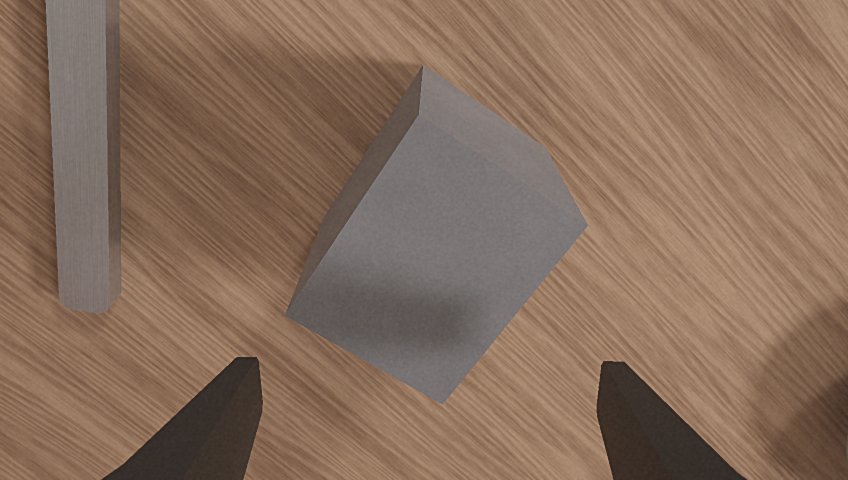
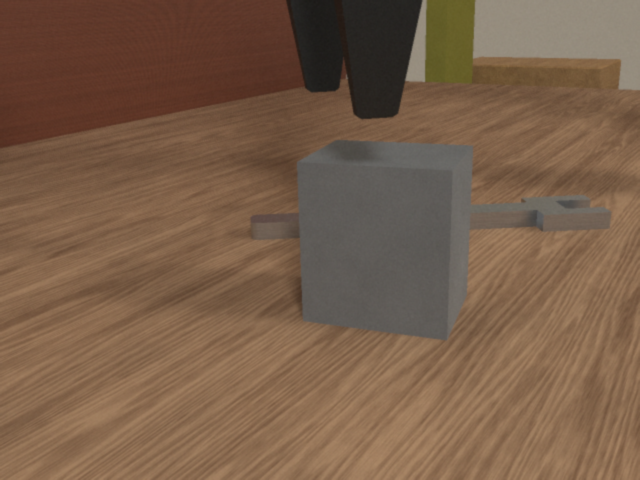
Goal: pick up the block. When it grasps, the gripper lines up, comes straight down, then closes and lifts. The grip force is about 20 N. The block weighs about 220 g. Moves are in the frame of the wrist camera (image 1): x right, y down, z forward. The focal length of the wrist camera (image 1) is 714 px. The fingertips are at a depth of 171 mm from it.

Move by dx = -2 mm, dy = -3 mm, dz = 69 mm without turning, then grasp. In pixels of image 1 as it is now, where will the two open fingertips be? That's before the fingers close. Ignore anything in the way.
(302, 331) and (543, 334)

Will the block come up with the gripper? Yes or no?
No

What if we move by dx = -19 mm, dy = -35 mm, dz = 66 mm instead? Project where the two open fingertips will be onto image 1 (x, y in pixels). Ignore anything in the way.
(250, 238) and (494, 240)

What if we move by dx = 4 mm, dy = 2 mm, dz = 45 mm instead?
(307, 357) and (575, 360)

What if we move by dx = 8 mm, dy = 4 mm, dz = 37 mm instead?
(318, 368) and (595, 372)

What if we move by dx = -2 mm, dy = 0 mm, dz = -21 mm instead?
(229, 401) and (614, 406)

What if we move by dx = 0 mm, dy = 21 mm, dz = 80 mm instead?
(312, 395) and (543, 398)

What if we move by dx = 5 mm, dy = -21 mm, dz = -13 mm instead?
(270, 297) and (637, 301)

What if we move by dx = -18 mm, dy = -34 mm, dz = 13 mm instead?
(204, 239) and (517, 242)

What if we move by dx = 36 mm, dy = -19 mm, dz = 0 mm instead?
(411, 302) and (750, 305)
